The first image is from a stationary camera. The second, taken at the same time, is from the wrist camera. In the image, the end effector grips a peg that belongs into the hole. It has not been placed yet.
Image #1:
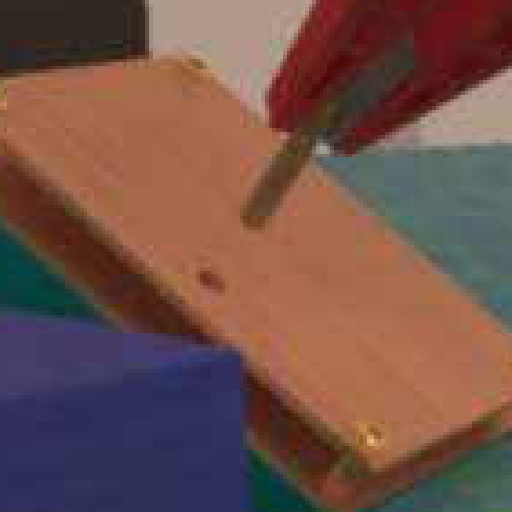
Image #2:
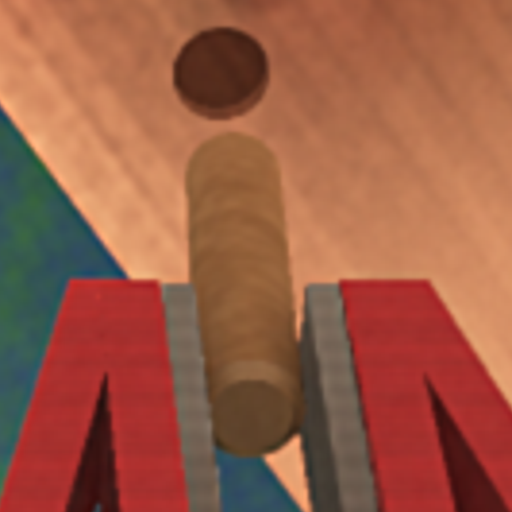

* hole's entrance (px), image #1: (211, 280)
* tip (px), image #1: (250, 223)
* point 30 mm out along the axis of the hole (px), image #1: (297, 149)
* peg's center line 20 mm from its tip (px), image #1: (305, 137)
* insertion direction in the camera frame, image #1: [-0.58, 0.76, 0.29]
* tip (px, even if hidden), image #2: (232, 171)
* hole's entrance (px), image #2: (221, 74)
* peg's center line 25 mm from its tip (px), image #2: (248, 387)
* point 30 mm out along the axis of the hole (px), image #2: (269, 268)
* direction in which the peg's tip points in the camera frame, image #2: [0.07, -0.45, 0.89]
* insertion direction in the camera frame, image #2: [0.02, -0.39, 0.92]
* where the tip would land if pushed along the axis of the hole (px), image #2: (212, 88)
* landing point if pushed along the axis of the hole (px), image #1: (210, 283)

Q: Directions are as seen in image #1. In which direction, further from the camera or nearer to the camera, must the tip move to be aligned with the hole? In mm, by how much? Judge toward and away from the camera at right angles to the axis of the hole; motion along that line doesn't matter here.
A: further, 1.0 mm

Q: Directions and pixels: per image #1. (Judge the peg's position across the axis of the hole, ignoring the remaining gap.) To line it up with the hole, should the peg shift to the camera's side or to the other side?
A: the other side

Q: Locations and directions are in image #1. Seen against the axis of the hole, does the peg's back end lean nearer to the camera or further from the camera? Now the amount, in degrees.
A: nearer, 5 degrees

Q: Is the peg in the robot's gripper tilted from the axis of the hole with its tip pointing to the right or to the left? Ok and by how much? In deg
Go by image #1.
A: 0 degrees

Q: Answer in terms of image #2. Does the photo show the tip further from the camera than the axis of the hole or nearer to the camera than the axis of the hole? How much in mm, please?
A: further, 0.7 mm

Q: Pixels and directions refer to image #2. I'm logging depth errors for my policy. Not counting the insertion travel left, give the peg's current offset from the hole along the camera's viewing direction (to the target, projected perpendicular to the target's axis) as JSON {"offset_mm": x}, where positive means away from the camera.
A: {"offset_mm": 0.7}
